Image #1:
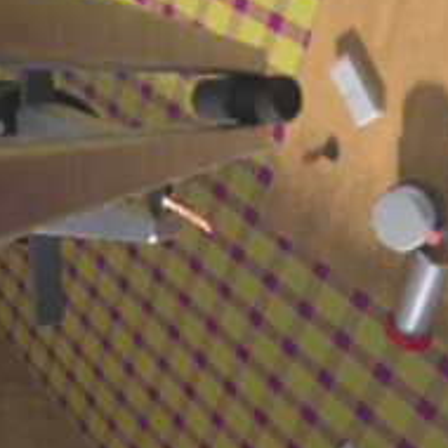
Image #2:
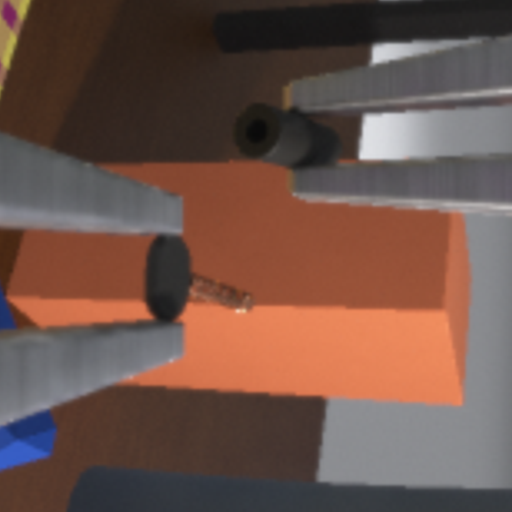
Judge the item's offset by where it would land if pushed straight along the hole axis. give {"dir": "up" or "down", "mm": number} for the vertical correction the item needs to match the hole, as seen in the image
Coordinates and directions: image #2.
{"dir": "up", "mm": 32.8}
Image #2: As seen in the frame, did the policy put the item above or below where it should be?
Below
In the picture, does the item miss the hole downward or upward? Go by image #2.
It misses downward in the picture.
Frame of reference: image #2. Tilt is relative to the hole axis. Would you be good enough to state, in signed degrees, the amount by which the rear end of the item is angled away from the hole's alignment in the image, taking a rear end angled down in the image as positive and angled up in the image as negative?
-11°
